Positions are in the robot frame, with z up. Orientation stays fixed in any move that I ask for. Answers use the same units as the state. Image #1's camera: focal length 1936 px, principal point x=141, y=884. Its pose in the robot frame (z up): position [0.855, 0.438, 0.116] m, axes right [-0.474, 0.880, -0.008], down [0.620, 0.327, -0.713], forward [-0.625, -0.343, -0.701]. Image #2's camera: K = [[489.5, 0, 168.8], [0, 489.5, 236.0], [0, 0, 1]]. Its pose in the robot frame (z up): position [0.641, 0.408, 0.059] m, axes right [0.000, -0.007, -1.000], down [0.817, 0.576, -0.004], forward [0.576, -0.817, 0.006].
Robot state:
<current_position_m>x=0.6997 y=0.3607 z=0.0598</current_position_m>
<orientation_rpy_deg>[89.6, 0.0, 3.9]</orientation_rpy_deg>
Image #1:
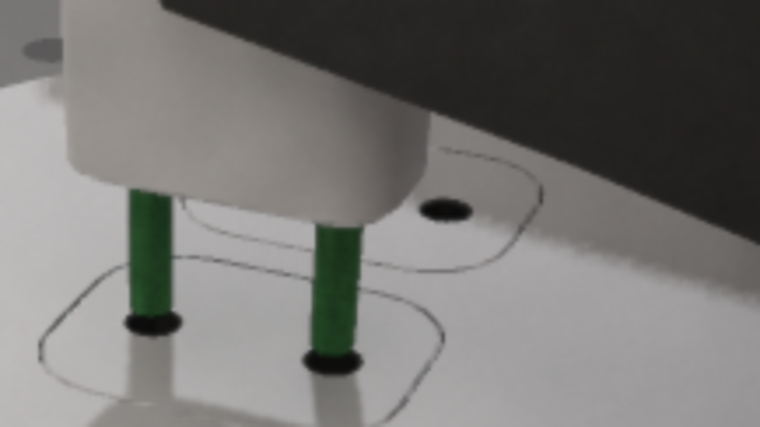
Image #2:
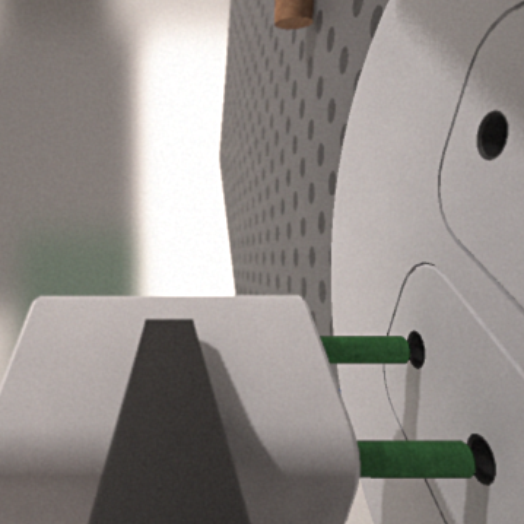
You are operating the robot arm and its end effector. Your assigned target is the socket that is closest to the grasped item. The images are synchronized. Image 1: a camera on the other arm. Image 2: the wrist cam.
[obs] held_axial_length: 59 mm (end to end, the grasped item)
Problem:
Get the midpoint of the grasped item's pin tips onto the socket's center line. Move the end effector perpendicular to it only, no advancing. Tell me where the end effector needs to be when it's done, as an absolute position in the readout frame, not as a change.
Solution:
x=0.6995 y=0.3608 z=0.0598
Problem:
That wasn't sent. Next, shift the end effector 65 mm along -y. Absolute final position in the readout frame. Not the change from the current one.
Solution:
x=0.6997 y=0.2957 z=0.0598
